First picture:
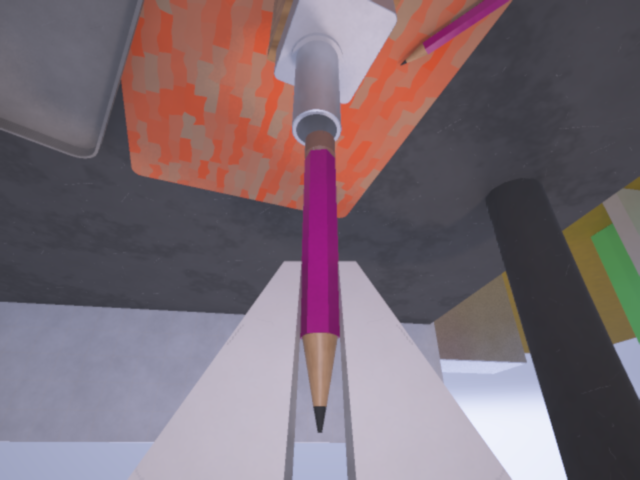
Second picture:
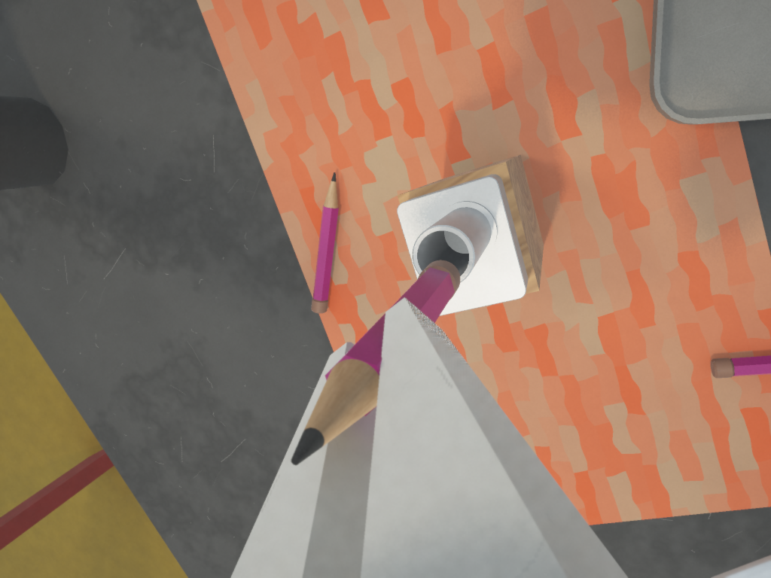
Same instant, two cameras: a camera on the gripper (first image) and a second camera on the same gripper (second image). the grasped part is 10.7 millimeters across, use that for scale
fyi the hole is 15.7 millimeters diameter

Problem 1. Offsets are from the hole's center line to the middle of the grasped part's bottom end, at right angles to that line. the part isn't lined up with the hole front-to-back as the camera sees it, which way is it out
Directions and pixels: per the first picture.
forward, toward the camera

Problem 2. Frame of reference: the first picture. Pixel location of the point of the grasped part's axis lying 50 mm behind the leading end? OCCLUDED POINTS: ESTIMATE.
(319, 265)

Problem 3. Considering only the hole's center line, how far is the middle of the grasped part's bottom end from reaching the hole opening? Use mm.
9 mm

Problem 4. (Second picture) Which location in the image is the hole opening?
(442, 256)

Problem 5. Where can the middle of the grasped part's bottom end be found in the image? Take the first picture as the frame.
(319, 140)

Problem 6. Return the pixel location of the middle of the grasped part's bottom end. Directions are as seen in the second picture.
(442, 277)

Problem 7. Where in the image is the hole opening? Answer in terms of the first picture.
(316, 130)

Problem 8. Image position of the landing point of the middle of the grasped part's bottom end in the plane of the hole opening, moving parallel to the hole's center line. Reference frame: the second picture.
(448, 270)

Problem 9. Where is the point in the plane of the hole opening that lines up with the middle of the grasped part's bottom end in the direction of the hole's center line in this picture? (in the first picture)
(319, 121)

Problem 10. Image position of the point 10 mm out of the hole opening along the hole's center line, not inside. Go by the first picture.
(316, 149)

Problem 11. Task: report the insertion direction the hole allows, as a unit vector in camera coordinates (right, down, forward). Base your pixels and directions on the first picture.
[0.00, -0.86, 0.51]

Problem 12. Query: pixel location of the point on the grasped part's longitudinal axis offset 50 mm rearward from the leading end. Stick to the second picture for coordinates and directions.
(392, 340)

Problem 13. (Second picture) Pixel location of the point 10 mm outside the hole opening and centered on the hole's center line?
(435, 264)

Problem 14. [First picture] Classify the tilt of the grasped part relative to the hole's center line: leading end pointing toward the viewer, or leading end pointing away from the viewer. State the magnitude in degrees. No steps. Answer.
0°

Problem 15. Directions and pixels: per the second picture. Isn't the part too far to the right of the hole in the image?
Yes

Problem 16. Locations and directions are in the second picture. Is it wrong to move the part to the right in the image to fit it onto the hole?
Yes

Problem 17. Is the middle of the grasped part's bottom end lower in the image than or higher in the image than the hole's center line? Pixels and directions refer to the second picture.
lower

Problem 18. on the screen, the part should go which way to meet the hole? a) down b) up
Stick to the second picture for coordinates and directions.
b
